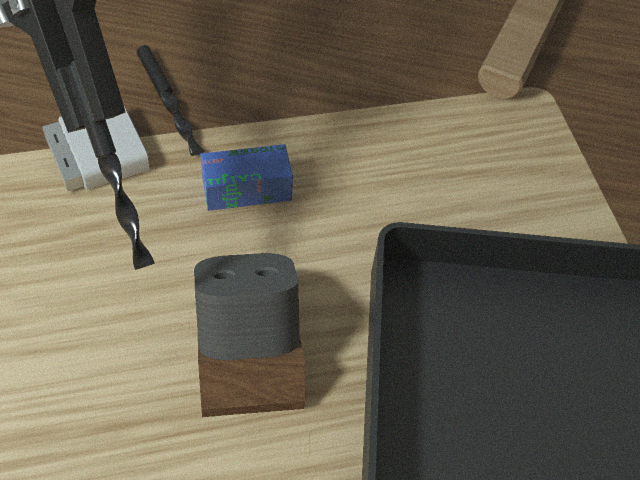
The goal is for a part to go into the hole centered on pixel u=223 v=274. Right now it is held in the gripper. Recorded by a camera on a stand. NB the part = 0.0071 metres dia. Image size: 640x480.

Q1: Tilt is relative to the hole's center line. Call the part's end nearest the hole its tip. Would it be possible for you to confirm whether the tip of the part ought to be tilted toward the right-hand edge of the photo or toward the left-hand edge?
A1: It ought to be tilted toward the left-hand edge.
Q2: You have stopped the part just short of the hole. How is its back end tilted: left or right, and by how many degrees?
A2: Left, 14°
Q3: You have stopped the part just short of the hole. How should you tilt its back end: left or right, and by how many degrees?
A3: Right, 14°
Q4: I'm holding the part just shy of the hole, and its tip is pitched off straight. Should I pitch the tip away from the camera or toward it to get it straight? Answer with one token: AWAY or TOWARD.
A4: AWAY
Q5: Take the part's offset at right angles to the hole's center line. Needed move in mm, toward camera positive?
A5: -21.4 mm
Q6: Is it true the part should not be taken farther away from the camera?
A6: No
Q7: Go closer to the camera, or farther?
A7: Farther.
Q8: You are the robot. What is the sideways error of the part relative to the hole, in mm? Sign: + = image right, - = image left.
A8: -27.2 mm
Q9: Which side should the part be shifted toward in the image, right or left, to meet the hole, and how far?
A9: Right, 27.2 mm
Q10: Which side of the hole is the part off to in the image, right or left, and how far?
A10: Left, 27.2 mm
